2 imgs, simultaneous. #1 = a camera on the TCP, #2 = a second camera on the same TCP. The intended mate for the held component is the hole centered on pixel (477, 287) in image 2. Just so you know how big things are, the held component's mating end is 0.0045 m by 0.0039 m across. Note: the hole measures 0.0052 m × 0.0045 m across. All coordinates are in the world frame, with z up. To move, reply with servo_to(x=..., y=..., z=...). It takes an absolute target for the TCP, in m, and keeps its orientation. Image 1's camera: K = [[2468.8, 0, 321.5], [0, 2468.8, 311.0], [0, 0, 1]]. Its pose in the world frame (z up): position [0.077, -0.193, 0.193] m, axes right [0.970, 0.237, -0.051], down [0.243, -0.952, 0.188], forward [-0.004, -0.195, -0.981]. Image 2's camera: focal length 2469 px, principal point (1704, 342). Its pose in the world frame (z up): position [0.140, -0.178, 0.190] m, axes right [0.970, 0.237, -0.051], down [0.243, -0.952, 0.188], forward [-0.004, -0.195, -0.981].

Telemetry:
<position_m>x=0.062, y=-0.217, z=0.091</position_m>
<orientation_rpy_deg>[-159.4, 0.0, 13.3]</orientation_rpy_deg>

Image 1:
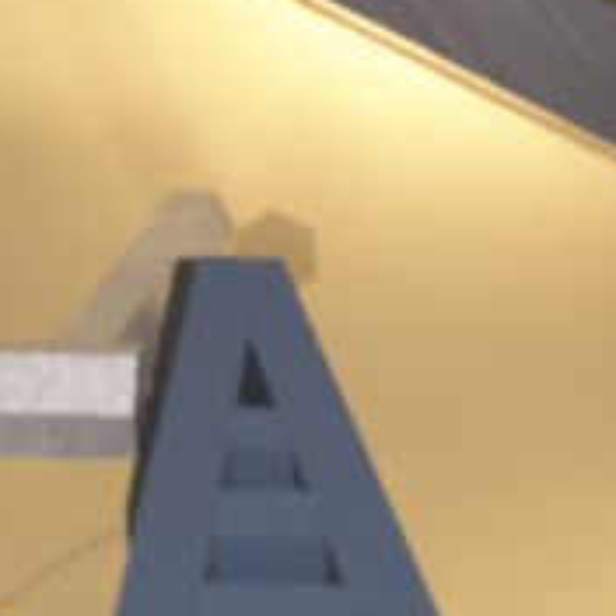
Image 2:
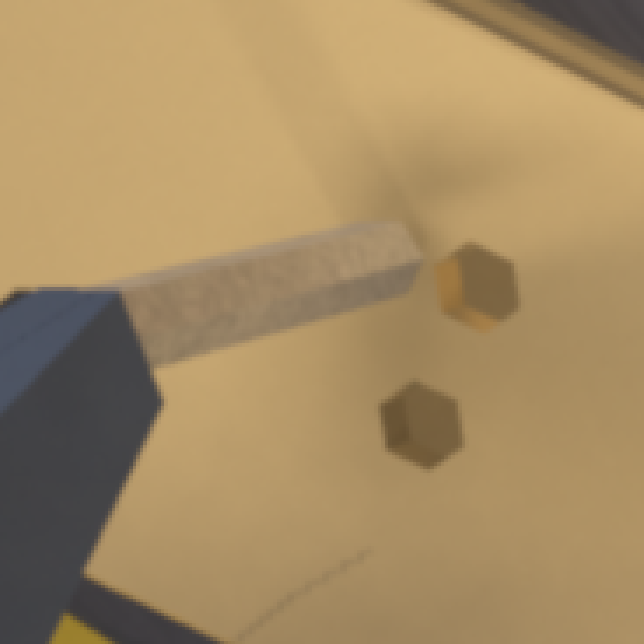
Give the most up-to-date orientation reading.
[-159.4, 0.0, 13.3]
